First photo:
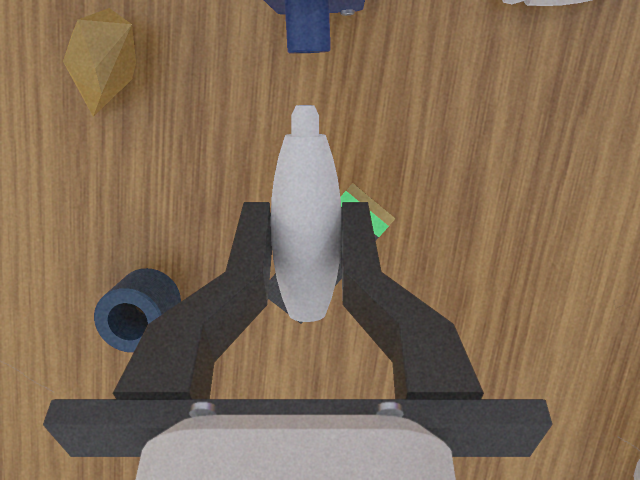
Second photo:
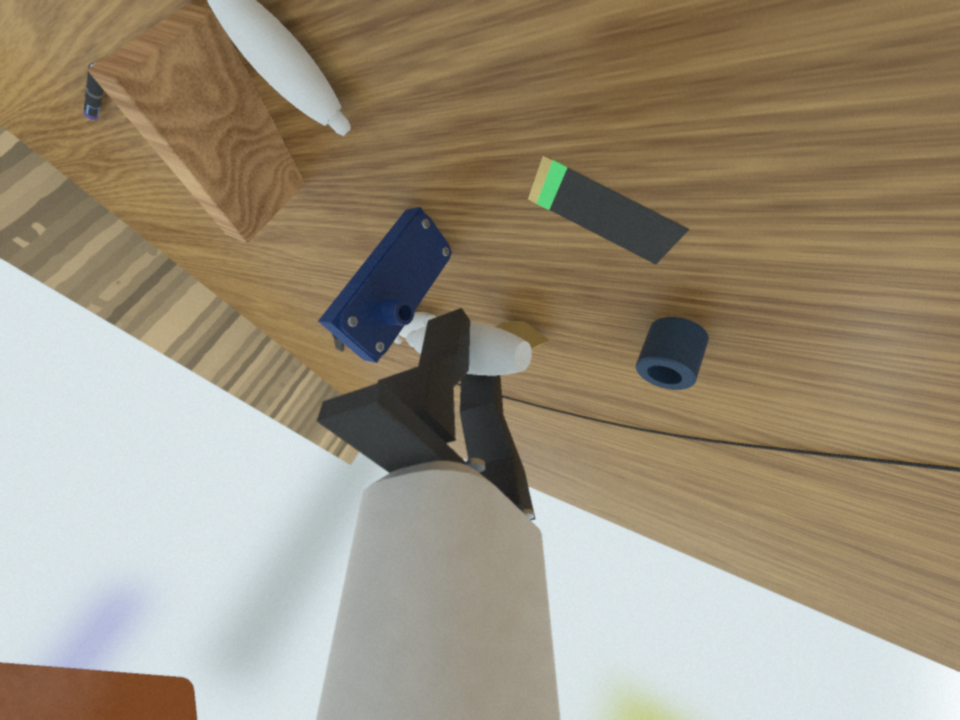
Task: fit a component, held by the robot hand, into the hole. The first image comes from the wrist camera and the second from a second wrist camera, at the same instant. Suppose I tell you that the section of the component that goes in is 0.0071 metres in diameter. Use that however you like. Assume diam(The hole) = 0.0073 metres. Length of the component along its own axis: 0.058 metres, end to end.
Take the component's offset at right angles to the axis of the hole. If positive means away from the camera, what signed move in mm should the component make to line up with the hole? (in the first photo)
+12.6 mm
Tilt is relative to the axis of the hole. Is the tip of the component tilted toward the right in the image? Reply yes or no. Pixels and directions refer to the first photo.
yes
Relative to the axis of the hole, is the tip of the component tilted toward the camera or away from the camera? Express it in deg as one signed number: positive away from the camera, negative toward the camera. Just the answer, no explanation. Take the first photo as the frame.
0
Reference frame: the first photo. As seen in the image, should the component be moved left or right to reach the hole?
Right
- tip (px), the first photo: (305, 105)
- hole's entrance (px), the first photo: (309, 52)
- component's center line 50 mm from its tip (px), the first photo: (307, 288)
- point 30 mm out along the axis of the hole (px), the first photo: (314, 163)
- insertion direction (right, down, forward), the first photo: [-0.04, -0.96, -0.28]
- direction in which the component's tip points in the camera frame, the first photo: [0.00, -0.96, -0.28]
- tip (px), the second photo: (410, 338)
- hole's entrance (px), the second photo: (405, 312)
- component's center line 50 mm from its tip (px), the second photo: (504, 353)
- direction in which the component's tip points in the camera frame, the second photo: [-0.77, -0.14, 0.63]
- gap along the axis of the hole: 13.4 mm
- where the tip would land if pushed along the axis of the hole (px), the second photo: (391, 335)
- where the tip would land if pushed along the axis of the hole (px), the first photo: (302, 50)
